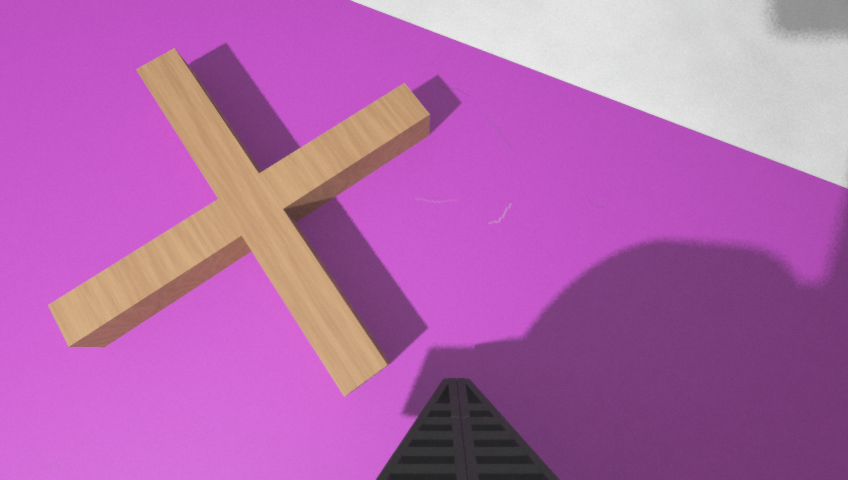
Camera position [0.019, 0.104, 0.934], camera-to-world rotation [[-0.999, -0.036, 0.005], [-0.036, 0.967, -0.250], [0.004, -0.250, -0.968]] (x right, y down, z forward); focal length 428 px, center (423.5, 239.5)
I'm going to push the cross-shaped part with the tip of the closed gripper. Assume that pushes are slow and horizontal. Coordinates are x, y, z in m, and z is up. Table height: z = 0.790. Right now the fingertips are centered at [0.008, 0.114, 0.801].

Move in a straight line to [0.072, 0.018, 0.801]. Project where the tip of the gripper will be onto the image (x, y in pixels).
[278, 91]

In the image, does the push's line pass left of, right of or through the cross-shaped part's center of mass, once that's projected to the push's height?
Right of it

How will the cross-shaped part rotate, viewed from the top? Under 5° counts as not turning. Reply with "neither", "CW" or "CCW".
CCW

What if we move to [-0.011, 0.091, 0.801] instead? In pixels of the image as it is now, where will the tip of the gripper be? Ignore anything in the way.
[520, 308]
